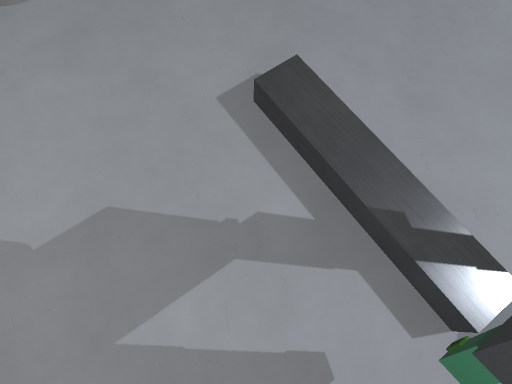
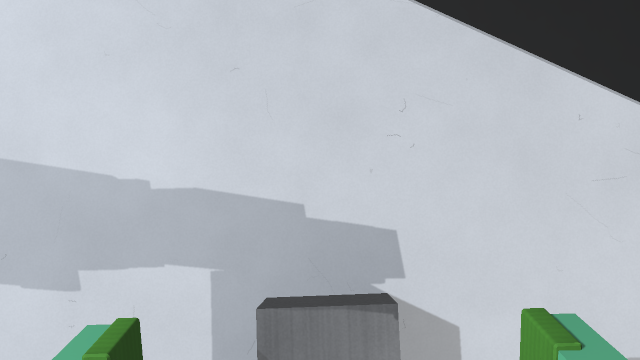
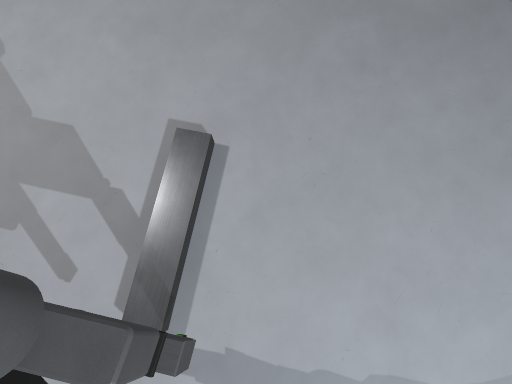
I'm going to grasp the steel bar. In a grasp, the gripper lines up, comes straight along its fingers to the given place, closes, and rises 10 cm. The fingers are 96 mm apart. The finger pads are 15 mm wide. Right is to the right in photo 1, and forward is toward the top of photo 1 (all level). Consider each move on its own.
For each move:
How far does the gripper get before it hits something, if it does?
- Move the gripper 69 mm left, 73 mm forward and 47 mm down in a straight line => All the way
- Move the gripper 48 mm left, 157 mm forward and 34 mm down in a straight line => About 126 mm
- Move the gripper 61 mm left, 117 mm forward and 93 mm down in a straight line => About 94 mm
